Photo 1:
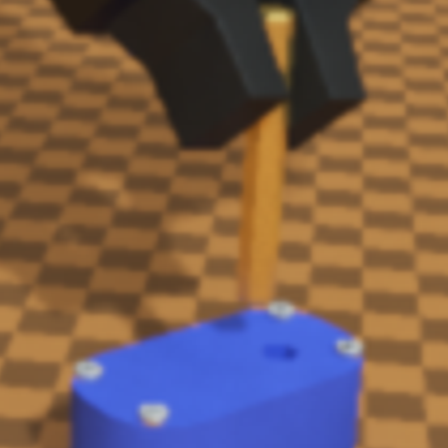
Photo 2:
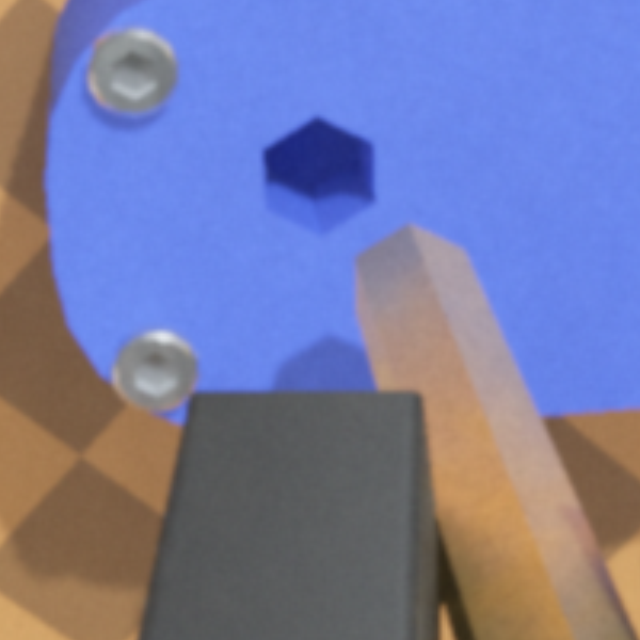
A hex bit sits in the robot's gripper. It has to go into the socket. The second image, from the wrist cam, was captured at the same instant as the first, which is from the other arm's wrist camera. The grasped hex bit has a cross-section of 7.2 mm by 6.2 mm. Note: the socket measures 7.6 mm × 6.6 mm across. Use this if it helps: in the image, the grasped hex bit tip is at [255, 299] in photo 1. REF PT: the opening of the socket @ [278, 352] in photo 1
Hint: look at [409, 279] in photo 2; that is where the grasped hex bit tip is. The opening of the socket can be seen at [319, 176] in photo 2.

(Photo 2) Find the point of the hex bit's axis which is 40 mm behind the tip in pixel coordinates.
[537, 625]
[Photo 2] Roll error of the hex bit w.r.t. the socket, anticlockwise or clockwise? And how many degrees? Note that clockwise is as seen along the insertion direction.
0°
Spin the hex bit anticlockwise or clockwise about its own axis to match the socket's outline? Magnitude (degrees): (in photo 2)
0°
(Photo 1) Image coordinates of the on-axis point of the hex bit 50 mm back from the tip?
[273, 31]
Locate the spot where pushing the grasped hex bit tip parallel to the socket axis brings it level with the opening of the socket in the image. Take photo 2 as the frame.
[387, 218]
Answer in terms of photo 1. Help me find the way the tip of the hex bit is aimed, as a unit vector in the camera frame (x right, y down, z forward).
[-0.04, 0.94, 0.34]
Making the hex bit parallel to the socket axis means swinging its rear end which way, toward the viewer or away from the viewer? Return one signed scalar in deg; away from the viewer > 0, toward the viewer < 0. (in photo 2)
0
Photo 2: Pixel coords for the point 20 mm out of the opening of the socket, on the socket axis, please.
[354, 298]
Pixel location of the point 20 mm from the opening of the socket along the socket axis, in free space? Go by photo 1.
[286, 250]
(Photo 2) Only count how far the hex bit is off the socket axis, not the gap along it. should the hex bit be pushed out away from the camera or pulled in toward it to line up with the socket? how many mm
pulled in toward the camera, 3.8 mm
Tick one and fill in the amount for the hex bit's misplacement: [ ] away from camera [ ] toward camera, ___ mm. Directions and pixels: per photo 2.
Away from camera, 3.8 mm
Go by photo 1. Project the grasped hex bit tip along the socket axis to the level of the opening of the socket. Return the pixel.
[251, 351]
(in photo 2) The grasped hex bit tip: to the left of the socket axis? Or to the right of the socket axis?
right
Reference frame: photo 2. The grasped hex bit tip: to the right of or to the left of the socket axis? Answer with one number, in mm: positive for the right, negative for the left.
3.1
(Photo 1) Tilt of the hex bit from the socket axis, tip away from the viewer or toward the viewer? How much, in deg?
0°
